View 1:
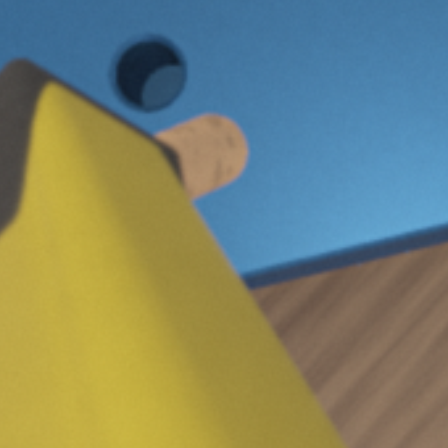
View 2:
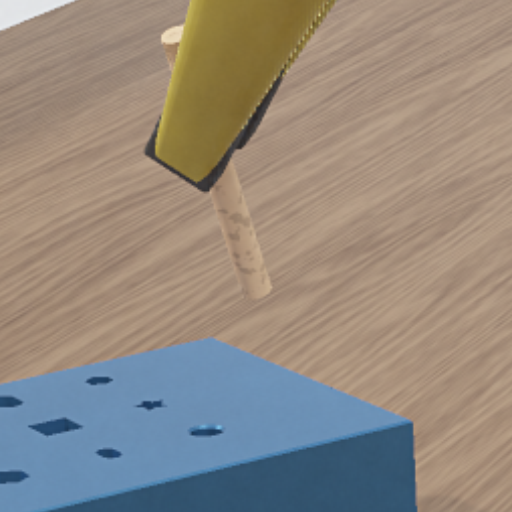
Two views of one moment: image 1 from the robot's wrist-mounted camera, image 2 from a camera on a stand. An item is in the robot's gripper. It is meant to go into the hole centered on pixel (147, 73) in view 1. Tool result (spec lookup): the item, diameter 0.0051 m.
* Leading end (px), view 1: (213, 150)
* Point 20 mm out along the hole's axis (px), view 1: (114, 42)
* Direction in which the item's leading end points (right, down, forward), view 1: [0.47, -0.21, 0.86]
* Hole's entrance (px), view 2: (206, 430)
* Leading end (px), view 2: (256, 290)
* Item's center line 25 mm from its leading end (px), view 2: (218, 167)
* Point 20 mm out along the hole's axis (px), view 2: (199, 318)
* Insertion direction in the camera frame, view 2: [0.07, 0.94, 0.32]
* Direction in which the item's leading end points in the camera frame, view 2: [0.27, 0.76, 0.58]
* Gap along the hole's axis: 2.59 cm
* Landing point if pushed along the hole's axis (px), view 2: (265, 437)
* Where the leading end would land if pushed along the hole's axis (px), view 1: (243, 175)

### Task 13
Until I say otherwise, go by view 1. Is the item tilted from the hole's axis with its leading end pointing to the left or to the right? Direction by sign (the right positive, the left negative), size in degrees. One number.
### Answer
17

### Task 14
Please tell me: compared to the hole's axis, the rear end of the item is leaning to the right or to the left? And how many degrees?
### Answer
17 degrees left

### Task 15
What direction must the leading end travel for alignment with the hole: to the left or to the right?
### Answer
Left

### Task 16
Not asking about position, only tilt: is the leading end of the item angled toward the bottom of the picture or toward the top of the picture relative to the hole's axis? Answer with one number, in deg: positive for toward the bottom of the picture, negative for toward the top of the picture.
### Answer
-14

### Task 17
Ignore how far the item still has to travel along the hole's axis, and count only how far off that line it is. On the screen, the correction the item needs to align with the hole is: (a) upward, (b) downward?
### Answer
(a) upward

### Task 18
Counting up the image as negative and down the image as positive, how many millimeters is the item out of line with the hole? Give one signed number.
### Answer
+8.7 mm
